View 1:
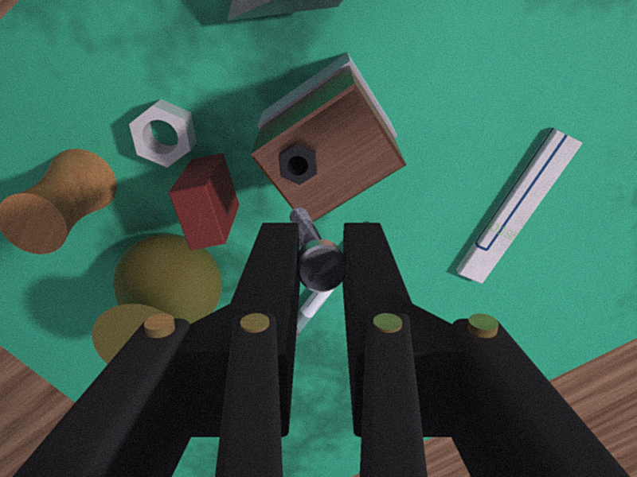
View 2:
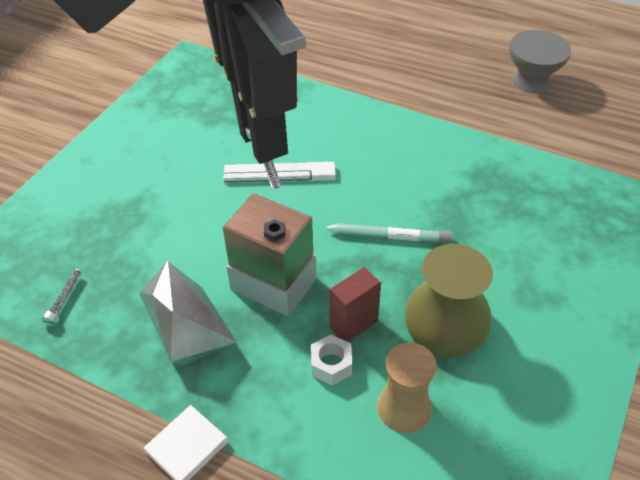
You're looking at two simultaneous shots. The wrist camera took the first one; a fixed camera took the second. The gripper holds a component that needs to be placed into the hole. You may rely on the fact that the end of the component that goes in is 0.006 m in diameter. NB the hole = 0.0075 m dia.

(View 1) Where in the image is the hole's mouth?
(297, 165)
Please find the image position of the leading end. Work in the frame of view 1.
(298, 216)
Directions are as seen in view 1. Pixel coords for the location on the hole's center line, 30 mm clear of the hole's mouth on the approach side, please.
(293, 198)
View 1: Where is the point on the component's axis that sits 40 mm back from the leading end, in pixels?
(319, 262)
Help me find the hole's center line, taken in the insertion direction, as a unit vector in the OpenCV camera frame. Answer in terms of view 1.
[0.00, -0.46, 0.89]
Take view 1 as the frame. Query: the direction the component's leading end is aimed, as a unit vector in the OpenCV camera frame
[-0.16, -0.30, 0.94]
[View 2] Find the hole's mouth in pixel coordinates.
(274, 227)
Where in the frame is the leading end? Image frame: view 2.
(276, 186)
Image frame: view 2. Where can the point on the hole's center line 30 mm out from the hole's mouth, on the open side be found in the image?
(271, 194)
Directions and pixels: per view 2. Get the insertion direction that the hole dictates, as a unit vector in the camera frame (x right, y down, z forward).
[0.01, 0.66, 0.75]
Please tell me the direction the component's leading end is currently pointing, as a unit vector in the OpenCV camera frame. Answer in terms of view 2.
[0.23, 0.69, 0.68]
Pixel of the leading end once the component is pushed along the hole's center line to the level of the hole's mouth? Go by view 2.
(279, 223)
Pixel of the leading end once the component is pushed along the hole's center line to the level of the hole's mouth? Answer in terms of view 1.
(302, 177)
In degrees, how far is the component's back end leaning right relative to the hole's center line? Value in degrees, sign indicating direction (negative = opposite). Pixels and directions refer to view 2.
-12
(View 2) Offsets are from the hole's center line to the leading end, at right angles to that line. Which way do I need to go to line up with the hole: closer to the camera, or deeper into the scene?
Closer to the camera.
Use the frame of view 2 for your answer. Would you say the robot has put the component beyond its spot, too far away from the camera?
Yes
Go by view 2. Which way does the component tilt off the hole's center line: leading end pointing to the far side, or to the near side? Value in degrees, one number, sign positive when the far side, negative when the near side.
-6
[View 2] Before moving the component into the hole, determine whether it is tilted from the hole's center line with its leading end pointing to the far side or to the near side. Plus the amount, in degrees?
near side, 6 degrees
